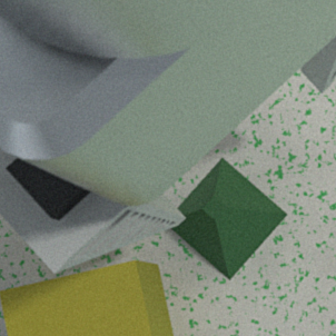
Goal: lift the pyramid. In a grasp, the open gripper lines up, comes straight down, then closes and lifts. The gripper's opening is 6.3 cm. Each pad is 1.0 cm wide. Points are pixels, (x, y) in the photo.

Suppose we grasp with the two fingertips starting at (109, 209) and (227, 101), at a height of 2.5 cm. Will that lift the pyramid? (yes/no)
no
